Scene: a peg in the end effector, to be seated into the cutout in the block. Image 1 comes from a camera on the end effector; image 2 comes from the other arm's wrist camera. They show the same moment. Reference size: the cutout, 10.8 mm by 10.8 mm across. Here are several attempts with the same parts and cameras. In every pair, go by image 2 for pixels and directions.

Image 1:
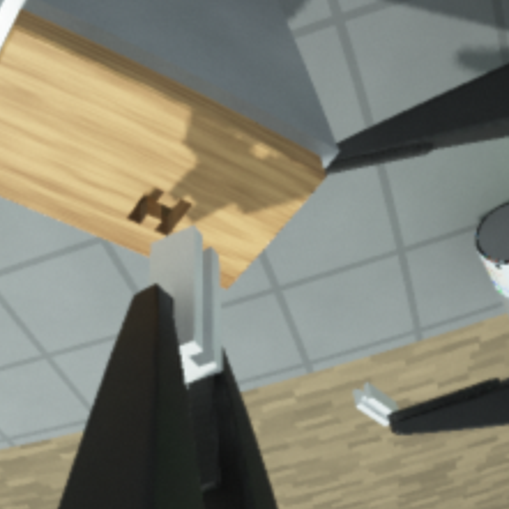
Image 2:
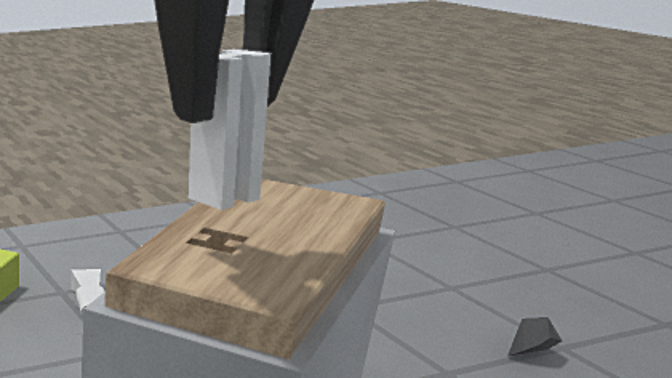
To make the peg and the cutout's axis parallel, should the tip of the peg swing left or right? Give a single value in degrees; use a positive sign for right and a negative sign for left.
-4
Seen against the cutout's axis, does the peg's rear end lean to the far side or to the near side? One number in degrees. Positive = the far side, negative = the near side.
2
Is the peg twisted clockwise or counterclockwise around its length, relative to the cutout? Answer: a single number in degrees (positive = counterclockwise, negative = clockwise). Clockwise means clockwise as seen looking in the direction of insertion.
-27
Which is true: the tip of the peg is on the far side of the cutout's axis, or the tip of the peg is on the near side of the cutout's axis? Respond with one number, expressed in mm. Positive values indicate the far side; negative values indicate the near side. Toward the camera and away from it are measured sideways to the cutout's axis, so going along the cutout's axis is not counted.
-5
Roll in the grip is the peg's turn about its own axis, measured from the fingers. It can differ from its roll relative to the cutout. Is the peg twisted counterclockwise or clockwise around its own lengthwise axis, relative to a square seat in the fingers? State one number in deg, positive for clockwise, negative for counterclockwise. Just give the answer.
4
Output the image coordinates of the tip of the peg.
(223, 199)

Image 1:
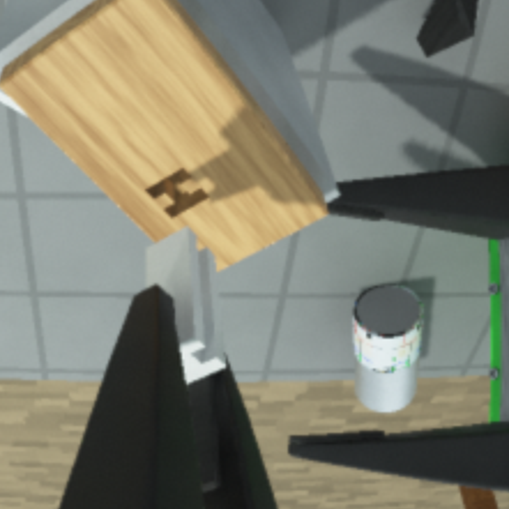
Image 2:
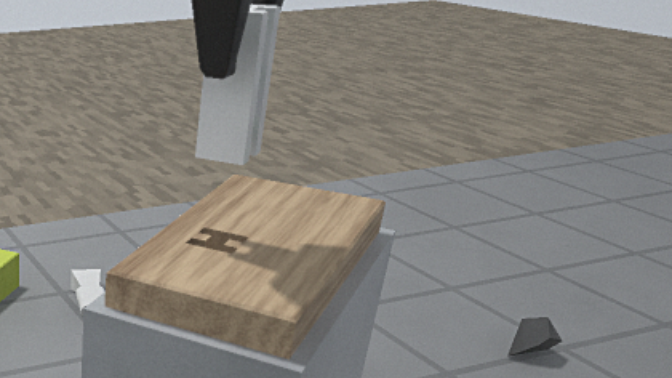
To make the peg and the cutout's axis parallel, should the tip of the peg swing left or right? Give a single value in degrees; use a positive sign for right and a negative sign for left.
0
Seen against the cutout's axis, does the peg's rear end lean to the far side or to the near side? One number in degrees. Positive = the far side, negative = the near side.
0
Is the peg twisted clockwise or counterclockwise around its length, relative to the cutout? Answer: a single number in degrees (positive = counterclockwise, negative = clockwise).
0
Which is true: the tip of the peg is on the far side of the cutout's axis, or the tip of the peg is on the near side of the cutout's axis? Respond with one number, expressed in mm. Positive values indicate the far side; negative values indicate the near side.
0
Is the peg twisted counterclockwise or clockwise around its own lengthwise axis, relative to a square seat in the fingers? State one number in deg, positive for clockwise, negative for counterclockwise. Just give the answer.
0
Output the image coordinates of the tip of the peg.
(227, 154)

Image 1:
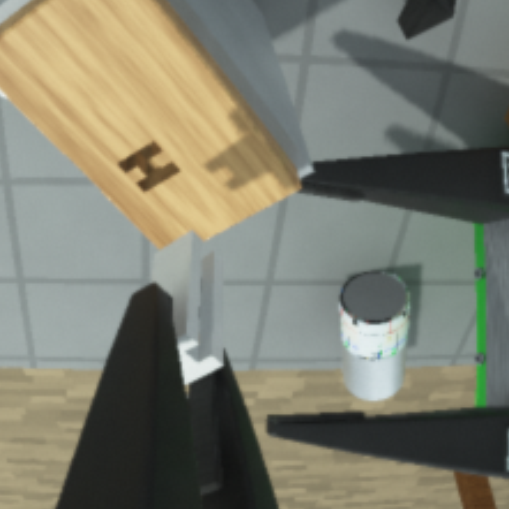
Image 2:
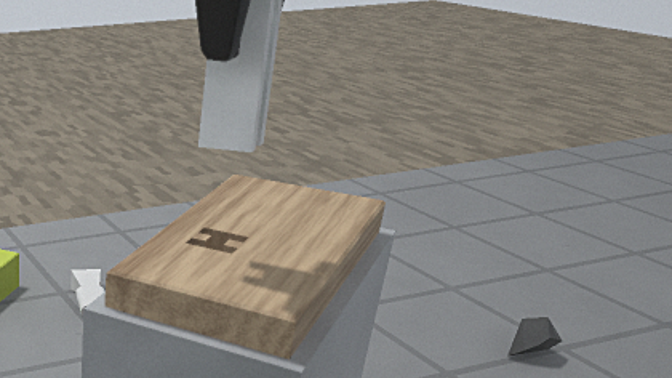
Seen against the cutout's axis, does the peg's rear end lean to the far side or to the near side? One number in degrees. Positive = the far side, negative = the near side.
6
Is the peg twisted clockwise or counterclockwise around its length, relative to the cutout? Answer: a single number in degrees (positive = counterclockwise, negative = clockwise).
6
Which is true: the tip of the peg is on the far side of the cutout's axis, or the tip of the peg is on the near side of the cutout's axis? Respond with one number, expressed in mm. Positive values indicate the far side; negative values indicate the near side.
-10
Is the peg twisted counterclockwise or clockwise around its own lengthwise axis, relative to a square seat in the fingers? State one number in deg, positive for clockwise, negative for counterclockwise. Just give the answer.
-6
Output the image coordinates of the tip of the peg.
(231, 145)

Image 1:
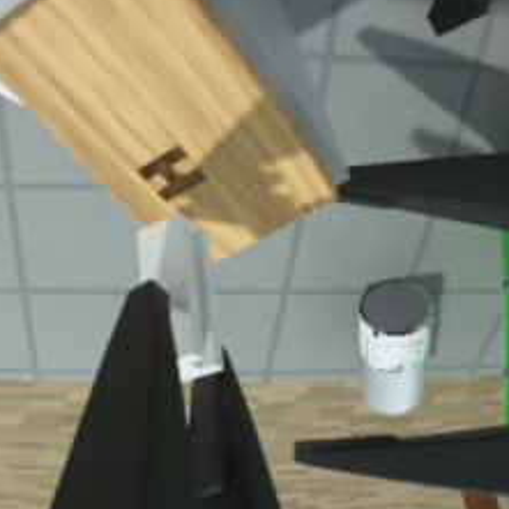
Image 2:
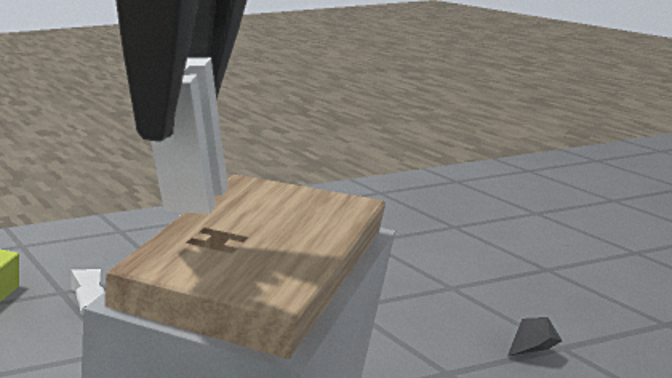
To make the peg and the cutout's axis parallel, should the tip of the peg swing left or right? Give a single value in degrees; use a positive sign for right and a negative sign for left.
-12
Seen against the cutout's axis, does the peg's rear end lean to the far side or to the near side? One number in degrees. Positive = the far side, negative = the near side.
-12
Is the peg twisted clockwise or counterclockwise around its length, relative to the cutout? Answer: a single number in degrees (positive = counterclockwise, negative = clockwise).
0
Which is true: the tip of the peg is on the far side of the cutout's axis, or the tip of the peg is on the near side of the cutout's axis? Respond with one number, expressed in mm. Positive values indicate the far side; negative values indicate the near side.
-4
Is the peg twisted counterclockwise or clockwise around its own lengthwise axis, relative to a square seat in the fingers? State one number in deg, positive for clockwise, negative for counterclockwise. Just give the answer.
1
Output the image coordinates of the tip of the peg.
(195, 199)

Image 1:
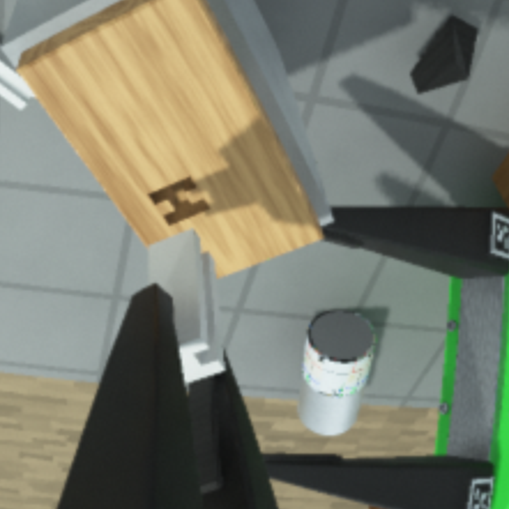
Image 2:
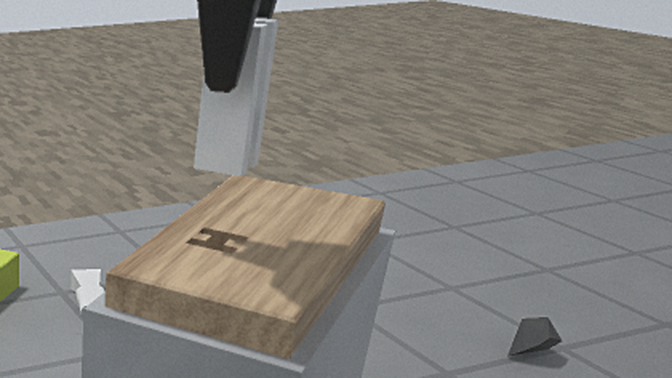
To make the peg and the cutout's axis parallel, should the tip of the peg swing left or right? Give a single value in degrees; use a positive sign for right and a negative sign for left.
0
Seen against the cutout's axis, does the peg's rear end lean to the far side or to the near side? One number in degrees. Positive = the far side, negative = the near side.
1
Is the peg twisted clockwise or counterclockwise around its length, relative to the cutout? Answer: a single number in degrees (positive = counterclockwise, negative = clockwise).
0
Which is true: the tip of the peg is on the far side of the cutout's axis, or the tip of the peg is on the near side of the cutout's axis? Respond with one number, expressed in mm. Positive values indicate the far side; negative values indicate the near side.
0
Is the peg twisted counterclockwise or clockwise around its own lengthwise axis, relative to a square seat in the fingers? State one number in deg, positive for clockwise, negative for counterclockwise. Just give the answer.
8
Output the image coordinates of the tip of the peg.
(225, 165)
